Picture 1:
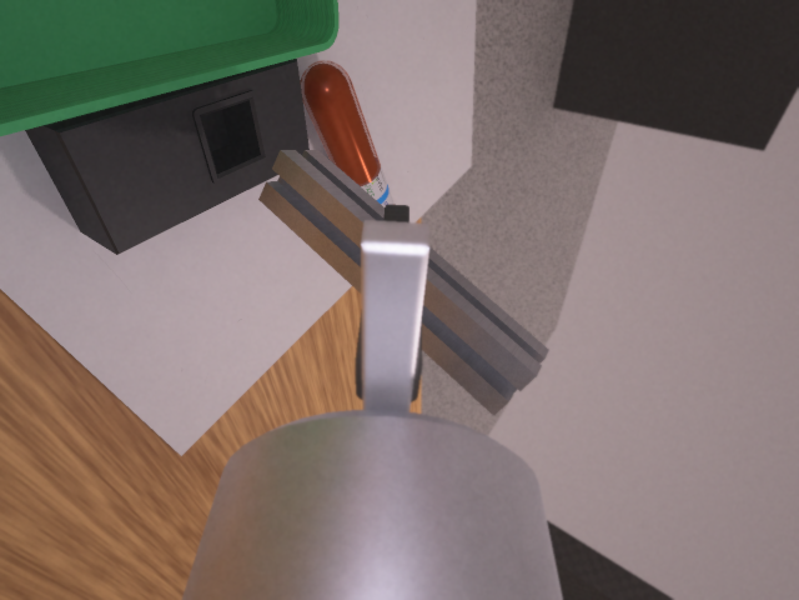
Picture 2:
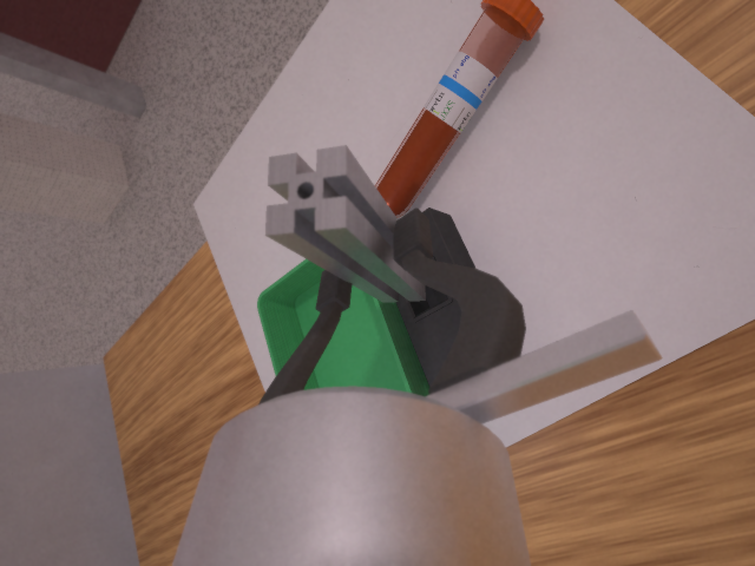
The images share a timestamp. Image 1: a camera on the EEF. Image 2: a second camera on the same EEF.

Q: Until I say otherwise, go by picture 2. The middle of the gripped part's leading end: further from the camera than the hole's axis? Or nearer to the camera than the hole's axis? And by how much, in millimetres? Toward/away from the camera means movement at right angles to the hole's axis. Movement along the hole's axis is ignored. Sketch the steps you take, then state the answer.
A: Picture 2: leading end at (403, 280), hole at (421, 289)
Picture 1: leading end at (288, 174), hole at (235, 138)
Let g be the gap along the axis, d the offset away from picture 2's camera, and s the offset downward in picture 2
s ≈ -3.7 mm
In picture 2 it looks 8.6 mm out along the axis: 0.53 g + 0.85 d + 0.01 s = 8.6
In picture 1 it looks 19.5 mm out along the axis: 0.63 g - 0.03 d - 0.77 s = 19.5
Solving: g = 26.1 mm, d = -6.1 mm
=> nearer, 6.1 mm
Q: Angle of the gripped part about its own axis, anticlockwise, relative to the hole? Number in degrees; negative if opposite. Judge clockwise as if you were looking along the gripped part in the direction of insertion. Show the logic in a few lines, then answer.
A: Across its leading end, its midline runs from (403, 259) to (404, 301)
Matched to the hole, that would run from (395, 261) to (412, 299)
So it's rolled about 22° clockwise
=> -22
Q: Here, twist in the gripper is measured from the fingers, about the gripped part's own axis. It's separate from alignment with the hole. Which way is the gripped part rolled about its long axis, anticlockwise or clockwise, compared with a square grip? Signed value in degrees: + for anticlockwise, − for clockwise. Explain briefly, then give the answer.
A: Across its leading end, its midline runs from (403, 259) to (404, 301)
Square in the fingers, that would run from (395, 261) to (412, 299)
So it's rolled about 22° clockwise
=> -22
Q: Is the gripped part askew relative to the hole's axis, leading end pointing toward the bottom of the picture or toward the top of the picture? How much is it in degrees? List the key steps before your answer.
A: Leading end at (403, 280)
50 mm back along its center line: (373, 252)
If it were straight, that would be at (328, 274)
The difference has a component of 23.5 px toward the top of the picture
At about 2.74 px/mm, that's 23.5 / 2.74 = 8.6 mm
Its tail end leans asin(8.6 / 50) = 10° that way, so its leading end points toward the bottom of the picture
=> down, 10°
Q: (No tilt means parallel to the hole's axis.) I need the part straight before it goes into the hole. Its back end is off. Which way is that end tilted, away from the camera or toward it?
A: Toward the camera.
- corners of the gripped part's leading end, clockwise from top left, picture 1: (280, 149), (317, 149), (295, 194), (258, 199)
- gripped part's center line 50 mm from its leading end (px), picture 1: (391, 265)
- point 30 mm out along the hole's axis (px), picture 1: (293, 157)
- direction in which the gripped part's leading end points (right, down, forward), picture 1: [-0.73, -0.66, 0.17]
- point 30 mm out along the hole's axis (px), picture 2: (388, 287)
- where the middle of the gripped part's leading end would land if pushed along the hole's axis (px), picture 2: (432, 282)
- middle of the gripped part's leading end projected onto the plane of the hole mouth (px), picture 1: (240, 156)
